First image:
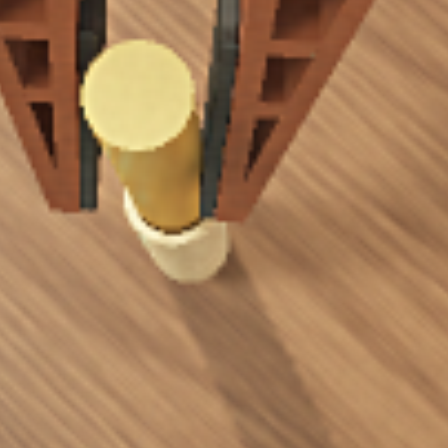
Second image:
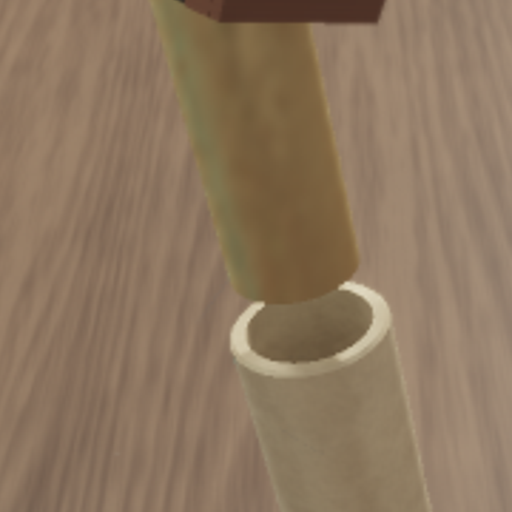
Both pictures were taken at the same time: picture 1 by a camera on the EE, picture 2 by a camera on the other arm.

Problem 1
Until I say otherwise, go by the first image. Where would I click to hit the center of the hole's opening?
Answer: [172, 195]

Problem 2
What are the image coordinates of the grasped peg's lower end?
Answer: [170, 189]

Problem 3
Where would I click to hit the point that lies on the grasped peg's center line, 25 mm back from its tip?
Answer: [160, 159]

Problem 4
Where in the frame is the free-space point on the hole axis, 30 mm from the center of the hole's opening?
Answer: [161, 162]

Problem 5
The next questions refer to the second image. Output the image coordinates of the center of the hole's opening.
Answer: [309, 323]

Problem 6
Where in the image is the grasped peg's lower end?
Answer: [295, 266]

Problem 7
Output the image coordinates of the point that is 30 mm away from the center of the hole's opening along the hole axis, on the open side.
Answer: [232, 21]

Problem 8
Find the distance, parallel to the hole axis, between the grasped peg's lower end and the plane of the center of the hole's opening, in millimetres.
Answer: 6 mm

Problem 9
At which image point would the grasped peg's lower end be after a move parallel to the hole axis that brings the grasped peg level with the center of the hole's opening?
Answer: [309, 323]

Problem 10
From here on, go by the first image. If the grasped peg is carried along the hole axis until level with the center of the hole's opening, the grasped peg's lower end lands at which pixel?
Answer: [172, 195]

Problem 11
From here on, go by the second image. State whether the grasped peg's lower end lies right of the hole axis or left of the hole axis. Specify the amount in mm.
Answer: 0 mm

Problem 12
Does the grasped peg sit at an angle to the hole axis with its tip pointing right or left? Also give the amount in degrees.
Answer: 0°
